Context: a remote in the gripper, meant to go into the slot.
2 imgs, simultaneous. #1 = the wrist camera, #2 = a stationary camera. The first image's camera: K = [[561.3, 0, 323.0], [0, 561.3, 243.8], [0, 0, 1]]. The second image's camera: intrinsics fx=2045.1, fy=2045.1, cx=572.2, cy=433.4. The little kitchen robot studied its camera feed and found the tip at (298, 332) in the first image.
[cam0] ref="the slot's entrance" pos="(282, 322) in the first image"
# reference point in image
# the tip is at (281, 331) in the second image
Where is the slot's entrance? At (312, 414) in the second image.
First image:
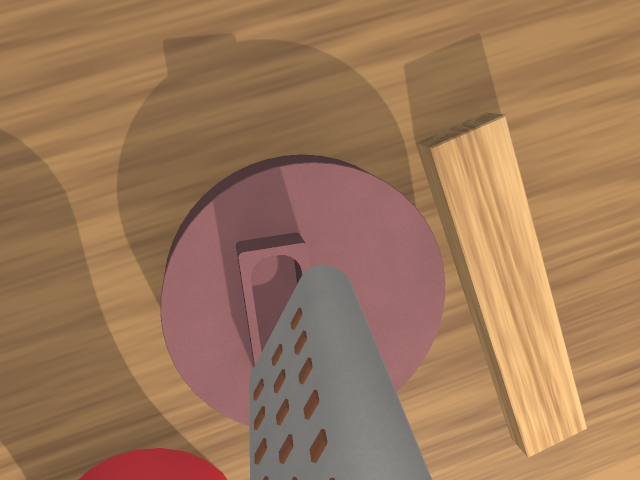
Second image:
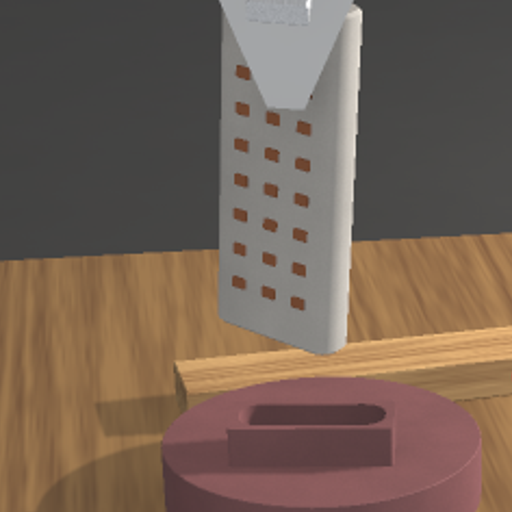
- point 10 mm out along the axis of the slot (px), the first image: (286, 334)
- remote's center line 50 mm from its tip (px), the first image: (318, 449)
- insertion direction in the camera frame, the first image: [-0.21, -0.27, 0.94]
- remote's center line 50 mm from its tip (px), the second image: (285, 191)
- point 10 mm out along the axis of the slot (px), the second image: (311, 387)
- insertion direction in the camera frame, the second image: [-0.02, 0.91, 0.41]
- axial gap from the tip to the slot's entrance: 30 mm
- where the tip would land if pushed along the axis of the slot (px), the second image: (285, 412)
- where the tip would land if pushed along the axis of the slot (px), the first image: (284, 297)
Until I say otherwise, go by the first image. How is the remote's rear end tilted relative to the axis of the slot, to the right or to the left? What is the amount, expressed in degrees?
left, 6°
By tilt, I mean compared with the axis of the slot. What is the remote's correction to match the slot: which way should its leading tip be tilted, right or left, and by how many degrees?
Left, 6 degrees
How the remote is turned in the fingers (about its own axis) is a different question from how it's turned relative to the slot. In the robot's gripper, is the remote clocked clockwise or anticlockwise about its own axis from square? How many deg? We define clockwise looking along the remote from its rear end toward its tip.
clockwise, 31°
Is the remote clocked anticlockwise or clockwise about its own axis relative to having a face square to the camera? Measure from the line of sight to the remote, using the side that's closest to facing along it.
clockwise
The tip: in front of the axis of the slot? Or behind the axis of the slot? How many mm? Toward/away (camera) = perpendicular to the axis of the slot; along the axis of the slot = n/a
in front, 9 mm
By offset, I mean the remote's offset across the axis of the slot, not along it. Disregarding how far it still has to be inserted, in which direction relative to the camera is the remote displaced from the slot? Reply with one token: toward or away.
toward
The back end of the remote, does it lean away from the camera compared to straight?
Yes
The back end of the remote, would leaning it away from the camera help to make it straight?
No
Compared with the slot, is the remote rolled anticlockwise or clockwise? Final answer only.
clockwise
